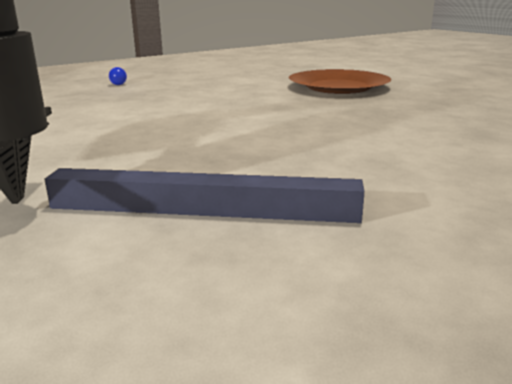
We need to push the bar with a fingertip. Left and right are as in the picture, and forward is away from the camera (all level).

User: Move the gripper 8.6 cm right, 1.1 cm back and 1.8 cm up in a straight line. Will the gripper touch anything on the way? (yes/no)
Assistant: yes
